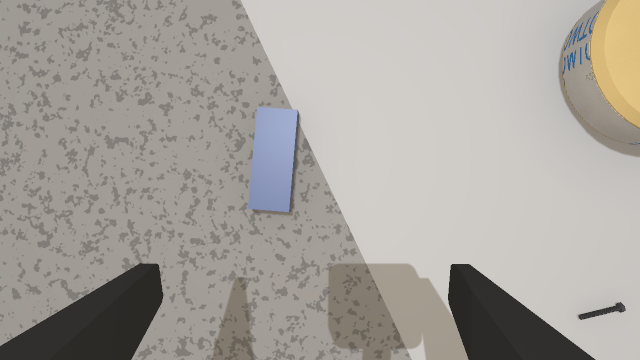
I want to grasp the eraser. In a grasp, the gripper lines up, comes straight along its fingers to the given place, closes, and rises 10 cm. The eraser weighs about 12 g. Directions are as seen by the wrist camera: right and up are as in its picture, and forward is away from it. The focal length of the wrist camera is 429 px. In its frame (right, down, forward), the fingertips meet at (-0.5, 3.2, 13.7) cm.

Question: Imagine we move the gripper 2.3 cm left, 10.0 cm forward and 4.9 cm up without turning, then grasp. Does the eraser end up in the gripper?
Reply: Yes

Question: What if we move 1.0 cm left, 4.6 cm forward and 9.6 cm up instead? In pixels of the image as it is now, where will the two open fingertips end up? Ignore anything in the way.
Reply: (176, 33) and (391, 30)

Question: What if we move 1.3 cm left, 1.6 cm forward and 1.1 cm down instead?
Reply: (140, 301) and (398, 302)

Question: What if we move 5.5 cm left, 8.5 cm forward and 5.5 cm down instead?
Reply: (115, 347) and (292, 349)

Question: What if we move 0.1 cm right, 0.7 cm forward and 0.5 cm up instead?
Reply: (173, 261) and (446, 262)
